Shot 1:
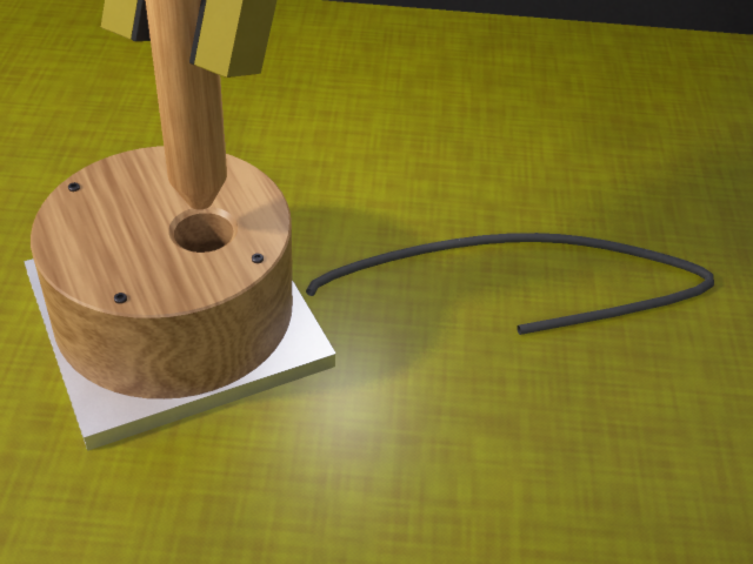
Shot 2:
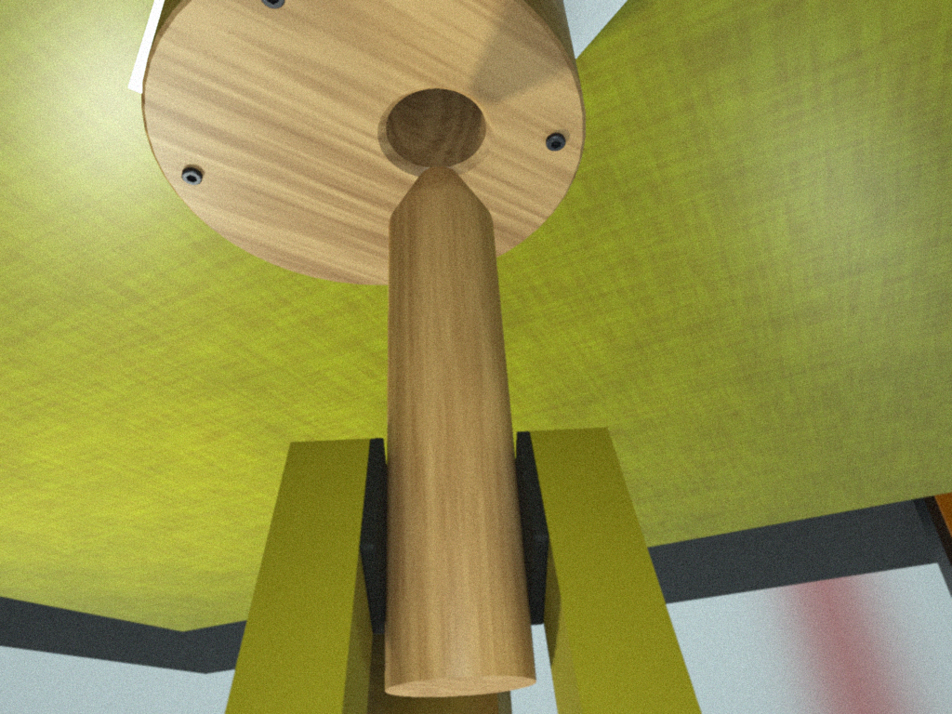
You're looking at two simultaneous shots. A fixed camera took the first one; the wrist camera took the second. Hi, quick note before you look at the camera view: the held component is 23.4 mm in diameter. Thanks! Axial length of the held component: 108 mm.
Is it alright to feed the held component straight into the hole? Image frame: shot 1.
Yes. It's lined up and straight, so guide it straight in.
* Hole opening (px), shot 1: (203, 228)
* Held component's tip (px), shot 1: (200, 201)
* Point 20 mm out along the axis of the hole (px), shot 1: (199, 192)
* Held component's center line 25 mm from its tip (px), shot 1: (195, 153)
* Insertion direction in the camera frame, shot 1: [-0.05, 0.71, 0.70]
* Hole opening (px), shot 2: (436, 136)
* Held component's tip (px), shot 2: (439, 182)
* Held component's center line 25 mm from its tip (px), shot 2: (442, 266)
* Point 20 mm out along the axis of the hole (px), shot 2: (439, 195)
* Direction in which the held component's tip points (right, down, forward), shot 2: [-0.06, -0.85, 0.53]
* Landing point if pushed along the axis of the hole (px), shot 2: (437, 137)
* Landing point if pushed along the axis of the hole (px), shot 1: (203, 229)
